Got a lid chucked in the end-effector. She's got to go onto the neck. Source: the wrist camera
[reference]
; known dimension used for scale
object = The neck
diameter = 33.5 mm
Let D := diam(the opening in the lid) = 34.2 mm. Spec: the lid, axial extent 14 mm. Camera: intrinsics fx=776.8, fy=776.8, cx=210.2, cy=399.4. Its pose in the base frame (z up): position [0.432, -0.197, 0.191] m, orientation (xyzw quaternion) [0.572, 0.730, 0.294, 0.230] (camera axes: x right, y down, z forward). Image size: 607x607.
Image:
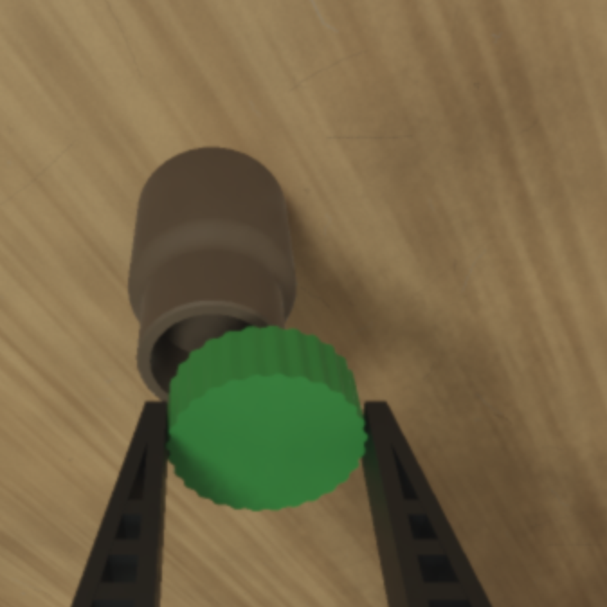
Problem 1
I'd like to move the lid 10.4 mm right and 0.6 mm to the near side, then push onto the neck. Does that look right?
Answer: Not yet. That move goes the wrong way. Shift the lid 10.4 mm left and 0.6 mm to the near side. Then guide it straight on.
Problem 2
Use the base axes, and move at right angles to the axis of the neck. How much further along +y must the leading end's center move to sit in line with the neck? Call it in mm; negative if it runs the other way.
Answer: -10.1
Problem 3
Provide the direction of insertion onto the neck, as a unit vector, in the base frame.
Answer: [0.00, 0.00, -1.00]
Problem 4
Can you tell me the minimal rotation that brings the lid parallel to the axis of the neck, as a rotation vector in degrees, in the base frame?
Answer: [1, 1, 0]
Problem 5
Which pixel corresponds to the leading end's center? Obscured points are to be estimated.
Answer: [261, 399]
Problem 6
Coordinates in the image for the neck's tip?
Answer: [212, 363]
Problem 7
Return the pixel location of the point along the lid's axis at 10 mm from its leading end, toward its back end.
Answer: [265, 434]
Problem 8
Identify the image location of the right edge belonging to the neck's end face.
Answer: [285, 361]
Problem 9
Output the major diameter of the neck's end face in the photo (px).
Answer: 146 px
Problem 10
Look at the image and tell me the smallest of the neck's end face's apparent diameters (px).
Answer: 110 px
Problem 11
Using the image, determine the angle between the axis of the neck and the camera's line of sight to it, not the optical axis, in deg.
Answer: 41 degrees
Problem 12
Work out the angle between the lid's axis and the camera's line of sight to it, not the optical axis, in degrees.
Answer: 44 degrees
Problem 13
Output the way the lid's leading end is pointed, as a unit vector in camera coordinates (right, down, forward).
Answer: [-0.02, -0.69, 0.73]
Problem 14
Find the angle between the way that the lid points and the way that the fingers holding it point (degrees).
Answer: 1 degree
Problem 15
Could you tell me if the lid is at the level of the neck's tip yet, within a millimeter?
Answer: No
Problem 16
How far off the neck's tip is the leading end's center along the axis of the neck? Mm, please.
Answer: 11.3 mm
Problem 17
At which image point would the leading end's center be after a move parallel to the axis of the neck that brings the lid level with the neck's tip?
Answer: [259, 364]
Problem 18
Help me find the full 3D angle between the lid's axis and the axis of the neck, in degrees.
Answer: 1 degree
